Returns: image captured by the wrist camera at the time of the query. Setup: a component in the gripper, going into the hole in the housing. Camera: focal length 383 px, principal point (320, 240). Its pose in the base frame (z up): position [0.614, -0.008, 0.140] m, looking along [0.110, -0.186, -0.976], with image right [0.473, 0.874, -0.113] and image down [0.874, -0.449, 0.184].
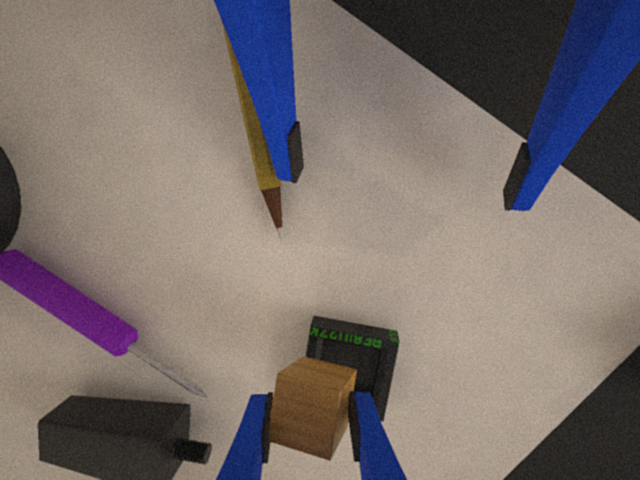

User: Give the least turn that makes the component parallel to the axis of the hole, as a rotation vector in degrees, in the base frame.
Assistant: [0, 18, 0]
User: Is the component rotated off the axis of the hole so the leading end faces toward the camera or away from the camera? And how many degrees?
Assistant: away, 15.1 degrees
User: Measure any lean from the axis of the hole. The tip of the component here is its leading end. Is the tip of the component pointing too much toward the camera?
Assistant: No
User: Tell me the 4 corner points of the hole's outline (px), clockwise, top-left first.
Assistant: (322, 342), (381, 353), (371, 406), (314, 395)
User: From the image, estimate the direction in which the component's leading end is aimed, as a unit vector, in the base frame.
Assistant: [0.31, 0.00, -0.95]
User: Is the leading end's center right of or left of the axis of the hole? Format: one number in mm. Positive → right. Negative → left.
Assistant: -7.1
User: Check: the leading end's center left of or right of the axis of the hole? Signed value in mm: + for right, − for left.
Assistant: -7.1
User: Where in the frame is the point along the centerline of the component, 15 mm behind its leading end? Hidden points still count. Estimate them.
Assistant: (312, 404)
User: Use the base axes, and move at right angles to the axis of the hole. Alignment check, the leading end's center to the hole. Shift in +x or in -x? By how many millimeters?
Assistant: +x, 4.2 mm
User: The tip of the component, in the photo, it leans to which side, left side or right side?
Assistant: right
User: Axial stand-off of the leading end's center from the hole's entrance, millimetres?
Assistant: 12.7 mm
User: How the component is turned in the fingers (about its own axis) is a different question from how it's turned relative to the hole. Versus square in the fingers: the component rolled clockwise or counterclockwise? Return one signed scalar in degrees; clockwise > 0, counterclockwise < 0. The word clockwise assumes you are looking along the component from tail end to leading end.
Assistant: +10.3
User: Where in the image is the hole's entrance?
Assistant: (347, 374)
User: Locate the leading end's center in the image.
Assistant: (324, 390)
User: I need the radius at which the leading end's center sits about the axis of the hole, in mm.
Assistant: 7.1 mm
